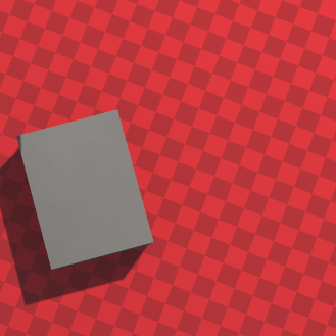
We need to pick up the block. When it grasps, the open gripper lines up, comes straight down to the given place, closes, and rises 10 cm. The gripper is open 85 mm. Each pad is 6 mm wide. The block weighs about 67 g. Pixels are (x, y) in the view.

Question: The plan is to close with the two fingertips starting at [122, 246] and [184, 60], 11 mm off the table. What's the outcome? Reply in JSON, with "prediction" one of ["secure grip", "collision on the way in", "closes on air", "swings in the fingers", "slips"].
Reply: {"prediction": "collision on the way in"}
